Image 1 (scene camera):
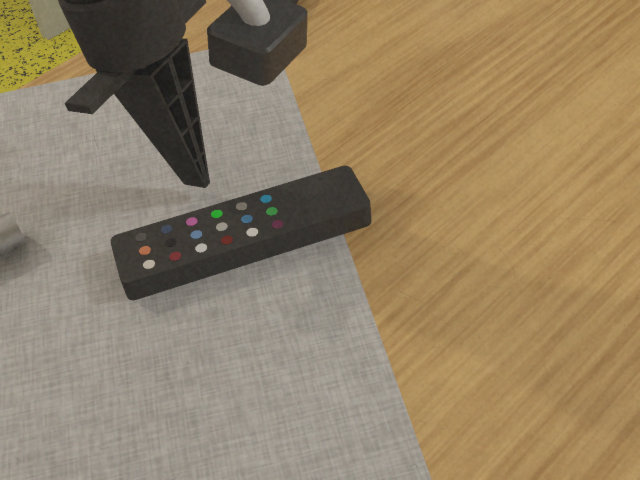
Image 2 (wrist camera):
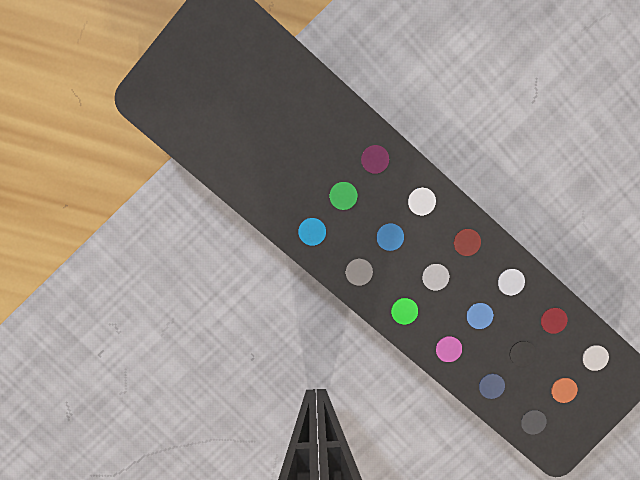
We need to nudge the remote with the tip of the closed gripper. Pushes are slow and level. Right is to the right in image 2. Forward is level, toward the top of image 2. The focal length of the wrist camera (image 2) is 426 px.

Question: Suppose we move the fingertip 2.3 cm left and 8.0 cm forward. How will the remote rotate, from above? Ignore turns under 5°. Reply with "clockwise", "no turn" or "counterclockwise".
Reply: clockwise

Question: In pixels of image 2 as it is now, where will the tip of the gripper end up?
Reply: (228, 127)
